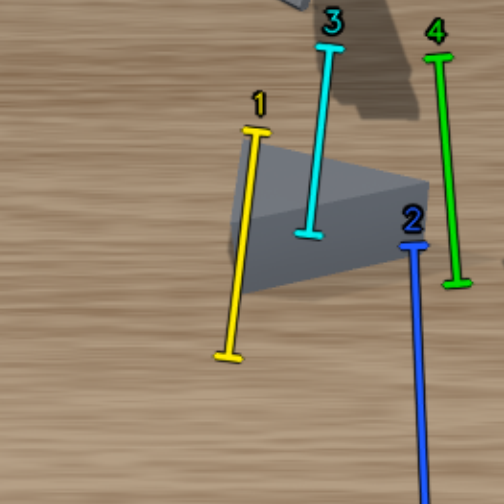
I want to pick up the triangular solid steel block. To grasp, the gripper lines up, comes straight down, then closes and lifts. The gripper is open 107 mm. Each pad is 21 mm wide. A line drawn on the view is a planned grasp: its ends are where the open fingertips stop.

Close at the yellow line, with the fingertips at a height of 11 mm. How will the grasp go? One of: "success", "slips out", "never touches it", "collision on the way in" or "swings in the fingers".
success
